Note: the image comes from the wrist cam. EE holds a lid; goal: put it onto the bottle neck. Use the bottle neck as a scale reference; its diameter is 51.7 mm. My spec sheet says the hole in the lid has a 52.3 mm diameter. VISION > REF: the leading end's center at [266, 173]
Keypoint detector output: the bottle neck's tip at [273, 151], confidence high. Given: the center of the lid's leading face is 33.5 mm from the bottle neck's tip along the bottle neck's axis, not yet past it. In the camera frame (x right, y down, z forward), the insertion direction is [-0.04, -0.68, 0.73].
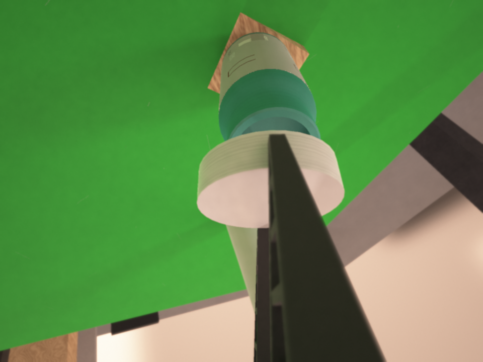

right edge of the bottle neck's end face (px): [319, 142]
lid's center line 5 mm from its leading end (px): [267, 184]
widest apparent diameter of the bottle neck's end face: 92 px
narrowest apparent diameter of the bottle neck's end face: 72 px
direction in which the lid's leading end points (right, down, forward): [-0.03, -0.88, 0.48]
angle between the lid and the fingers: 0°
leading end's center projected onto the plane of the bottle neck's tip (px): [259, 130]
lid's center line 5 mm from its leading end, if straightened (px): [267, 181]

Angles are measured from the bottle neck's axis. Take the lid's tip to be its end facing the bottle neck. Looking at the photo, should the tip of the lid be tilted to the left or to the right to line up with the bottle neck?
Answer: To the left.

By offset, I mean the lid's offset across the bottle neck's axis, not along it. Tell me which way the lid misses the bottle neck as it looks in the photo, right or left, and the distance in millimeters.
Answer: Left, 5.3 millimeters

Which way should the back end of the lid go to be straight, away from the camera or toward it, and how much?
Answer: Toward the camera, 18 degrees.

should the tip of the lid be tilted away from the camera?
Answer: yes

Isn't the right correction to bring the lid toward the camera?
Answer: No

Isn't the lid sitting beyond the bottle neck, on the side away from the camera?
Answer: No
